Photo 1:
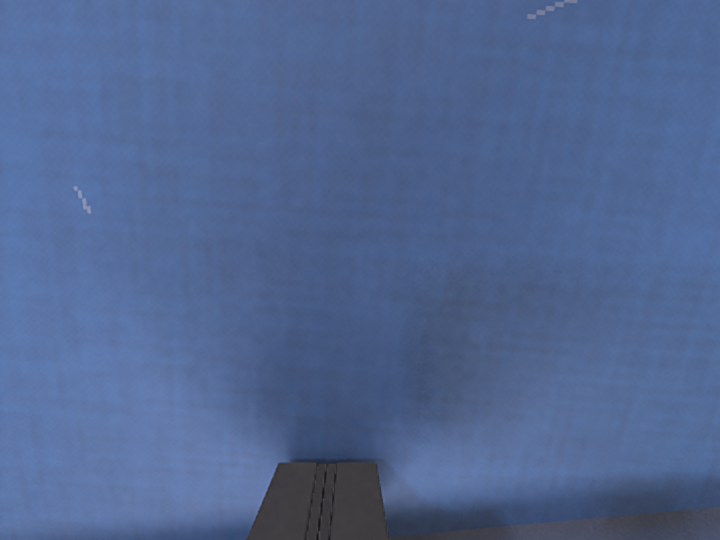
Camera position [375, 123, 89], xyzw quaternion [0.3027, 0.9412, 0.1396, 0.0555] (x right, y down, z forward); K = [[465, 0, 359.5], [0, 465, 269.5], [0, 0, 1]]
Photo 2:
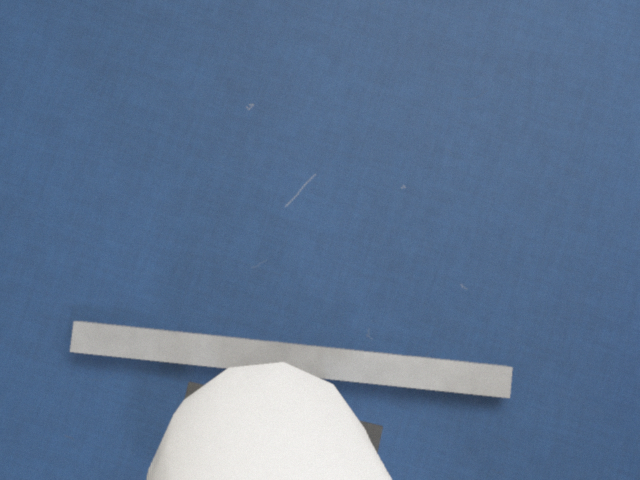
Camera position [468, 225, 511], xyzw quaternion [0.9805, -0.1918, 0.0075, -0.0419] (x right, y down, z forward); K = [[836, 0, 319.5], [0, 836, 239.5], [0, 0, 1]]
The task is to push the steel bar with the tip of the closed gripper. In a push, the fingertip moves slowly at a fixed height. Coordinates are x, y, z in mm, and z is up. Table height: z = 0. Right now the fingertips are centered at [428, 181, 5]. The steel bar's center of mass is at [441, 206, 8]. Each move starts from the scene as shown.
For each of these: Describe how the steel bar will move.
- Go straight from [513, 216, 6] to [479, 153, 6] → It slides, and turns clockwise by about 20° (seen from above).
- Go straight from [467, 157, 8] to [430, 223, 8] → It slides along with almost no turn.
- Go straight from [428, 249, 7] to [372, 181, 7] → It slides, and turns counterclockwise by about 30° (seen from above).
